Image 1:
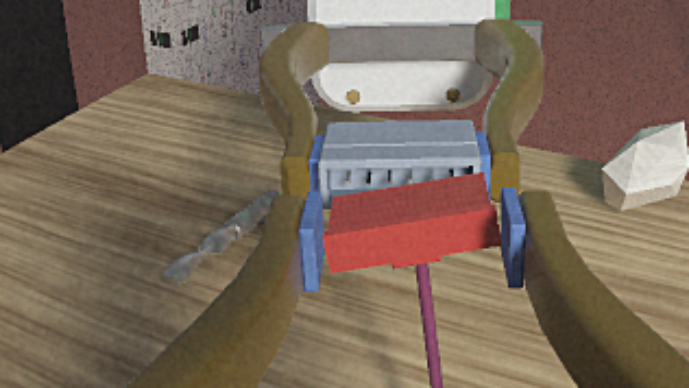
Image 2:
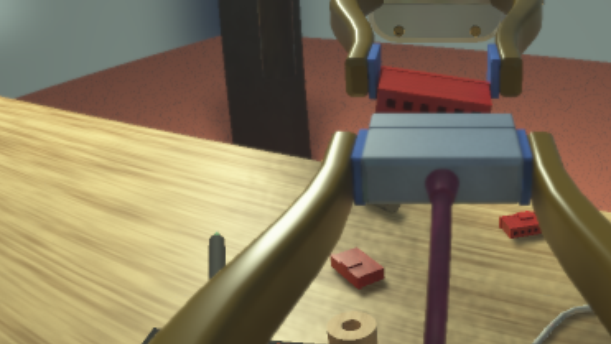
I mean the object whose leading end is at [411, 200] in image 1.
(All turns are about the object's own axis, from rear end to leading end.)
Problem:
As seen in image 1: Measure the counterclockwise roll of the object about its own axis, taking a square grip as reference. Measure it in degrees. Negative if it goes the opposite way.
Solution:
9

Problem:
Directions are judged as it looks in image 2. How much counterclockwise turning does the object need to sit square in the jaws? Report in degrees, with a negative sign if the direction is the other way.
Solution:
9

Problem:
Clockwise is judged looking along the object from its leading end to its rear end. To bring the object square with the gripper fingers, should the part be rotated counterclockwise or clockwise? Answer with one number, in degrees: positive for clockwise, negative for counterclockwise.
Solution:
-9
